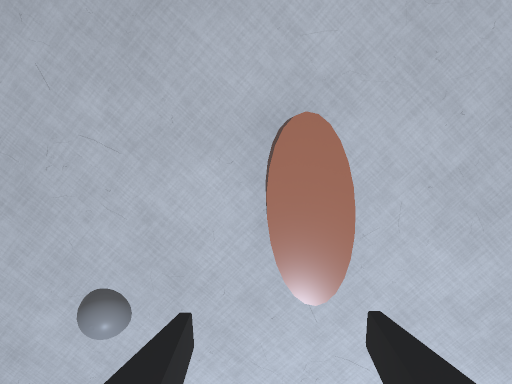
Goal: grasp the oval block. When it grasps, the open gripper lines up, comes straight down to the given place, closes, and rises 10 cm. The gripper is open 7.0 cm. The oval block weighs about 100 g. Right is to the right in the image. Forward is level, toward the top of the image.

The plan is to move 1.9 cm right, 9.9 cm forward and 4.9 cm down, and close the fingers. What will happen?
The fingers miss it, and close on air.

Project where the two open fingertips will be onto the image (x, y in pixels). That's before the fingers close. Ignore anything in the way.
[244, 91] and [385, 87]

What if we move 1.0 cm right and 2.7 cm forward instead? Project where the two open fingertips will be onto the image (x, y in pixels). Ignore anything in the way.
[216, 268] and [399, 266]

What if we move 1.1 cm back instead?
[194, 352] and [364, 351]

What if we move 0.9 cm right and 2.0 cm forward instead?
[214, 284] and [395, 282]

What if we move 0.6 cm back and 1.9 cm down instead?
[202, 312] and [351, 311]

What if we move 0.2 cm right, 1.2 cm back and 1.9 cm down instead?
[207, 325] and [353, 324]

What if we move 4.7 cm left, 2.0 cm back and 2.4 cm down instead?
[112, 331] and [251, 330]
